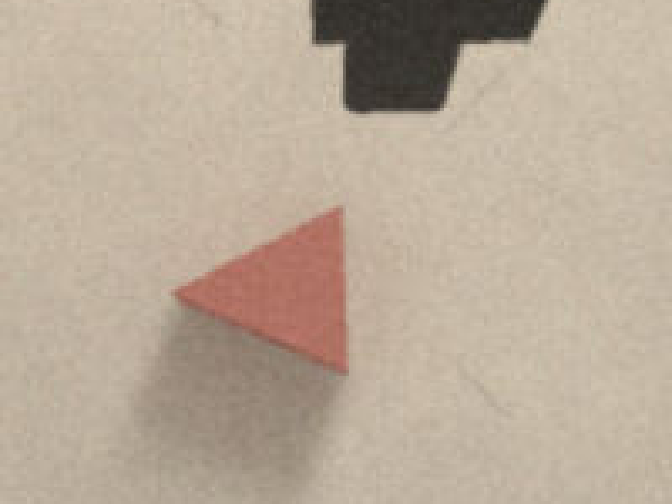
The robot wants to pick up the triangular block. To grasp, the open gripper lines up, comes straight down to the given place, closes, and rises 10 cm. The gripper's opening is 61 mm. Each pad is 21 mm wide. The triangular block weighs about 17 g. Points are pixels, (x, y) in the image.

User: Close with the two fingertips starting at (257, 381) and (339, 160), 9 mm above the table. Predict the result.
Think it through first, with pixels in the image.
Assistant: Way in: clear.
The fingers overlap it by 13 mm from their tips.
Width at the pads: 37 mm
Once gripped, the pads press on it head-on.
Weight: about 17 g
Center of mass: (288, 293), 4 mm horizontally from the middle of where it's gripped
The pads can hold that.
Answer: It's held firmly, and lifts cleanly.
